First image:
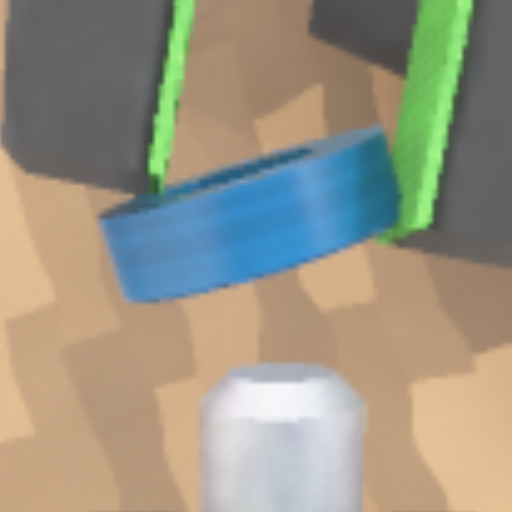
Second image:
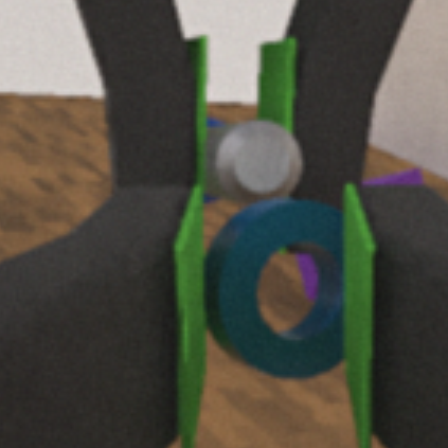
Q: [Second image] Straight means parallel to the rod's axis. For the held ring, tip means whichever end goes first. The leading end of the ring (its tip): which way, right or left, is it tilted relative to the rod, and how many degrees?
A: Left, 16°
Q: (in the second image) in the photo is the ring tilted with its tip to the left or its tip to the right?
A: left
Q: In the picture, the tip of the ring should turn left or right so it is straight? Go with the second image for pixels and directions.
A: right
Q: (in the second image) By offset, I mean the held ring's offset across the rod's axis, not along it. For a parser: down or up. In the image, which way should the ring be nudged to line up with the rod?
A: up
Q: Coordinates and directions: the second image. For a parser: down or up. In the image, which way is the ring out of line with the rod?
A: down
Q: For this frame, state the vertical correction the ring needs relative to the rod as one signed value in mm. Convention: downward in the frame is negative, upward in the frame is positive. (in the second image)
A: +12.4 mm
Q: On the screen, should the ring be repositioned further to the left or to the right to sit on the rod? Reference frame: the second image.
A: It should be repositioned further to the left.
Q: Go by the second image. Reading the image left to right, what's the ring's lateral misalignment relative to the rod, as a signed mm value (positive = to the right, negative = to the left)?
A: +0.6 mm
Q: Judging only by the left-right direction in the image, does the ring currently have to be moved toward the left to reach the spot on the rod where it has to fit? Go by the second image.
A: Yes
